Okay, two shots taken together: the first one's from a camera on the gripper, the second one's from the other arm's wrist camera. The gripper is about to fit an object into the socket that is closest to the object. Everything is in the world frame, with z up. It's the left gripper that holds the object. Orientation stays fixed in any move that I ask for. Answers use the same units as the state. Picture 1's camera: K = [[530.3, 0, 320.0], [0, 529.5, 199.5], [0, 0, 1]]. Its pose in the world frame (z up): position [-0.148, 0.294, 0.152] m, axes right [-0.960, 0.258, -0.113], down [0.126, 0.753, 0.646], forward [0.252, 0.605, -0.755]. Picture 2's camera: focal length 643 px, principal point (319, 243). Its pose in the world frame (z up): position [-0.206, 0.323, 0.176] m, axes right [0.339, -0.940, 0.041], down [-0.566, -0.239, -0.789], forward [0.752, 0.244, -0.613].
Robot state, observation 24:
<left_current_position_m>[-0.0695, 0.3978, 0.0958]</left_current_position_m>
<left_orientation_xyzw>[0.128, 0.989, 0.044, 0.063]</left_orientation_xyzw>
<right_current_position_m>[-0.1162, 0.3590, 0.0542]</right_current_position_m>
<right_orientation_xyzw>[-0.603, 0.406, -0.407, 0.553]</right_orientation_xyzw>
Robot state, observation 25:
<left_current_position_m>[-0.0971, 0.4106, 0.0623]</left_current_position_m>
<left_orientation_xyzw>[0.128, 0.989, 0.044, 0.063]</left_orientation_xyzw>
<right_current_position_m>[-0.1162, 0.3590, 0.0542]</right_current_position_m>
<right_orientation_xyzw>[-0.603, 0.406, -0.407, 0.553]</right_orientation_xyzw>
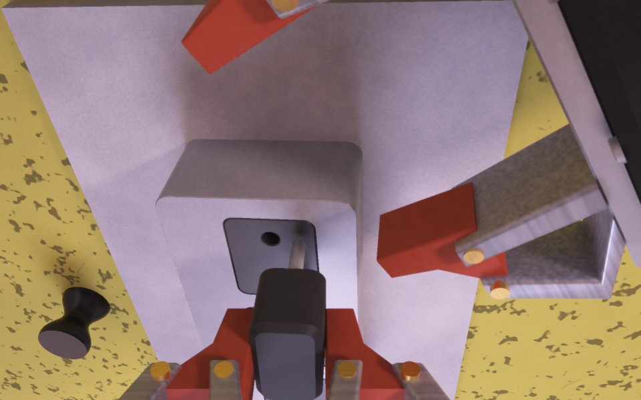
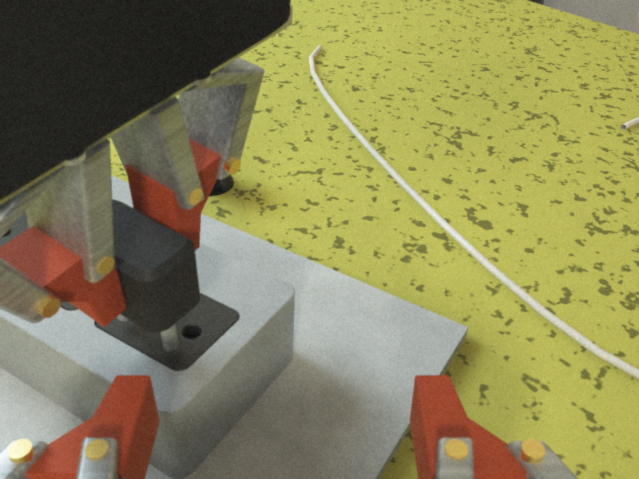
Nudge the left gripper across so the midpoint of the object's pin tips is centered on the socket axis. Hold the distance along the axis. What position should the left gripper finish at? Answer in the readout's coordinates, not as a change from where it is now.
[-0.0884, 0.4092, 0.0623]

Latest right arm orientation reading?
[-0.603, 0.406, -0.407, 0.553]
